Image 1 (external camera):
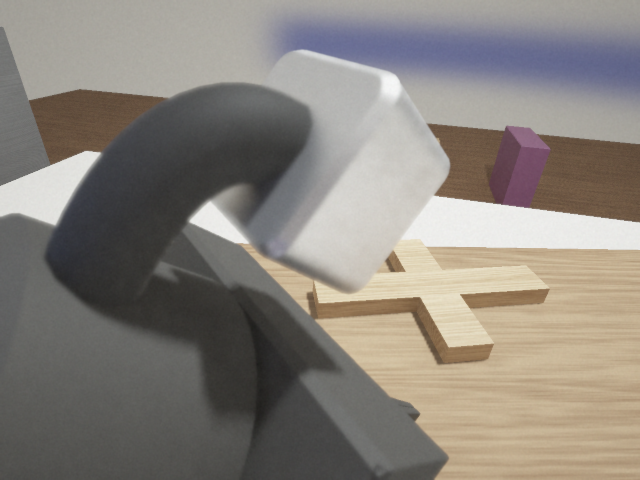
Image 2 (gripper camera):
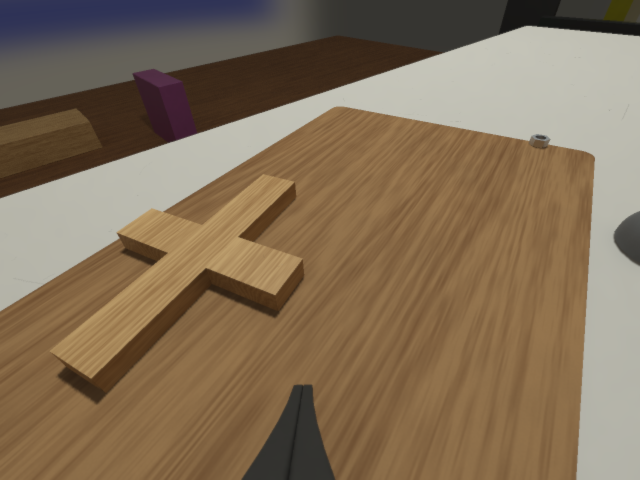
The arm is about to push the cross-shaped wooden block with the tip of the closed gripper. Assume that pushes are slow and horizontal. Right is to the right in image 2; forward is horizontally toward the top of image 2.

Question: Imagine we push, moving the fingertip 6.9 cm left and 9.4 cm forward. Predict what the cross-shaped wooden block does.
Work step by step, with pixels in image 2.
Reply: The push goes from [303, 389] to [196, 237].
In image 2, it goes mostly up.
The center of mass is at [206, 252].
The push's line passes through the center of mass.
Pushing up, through the center of mass, slides it with almost no turn.
Answer: It slides along with almost no turn.
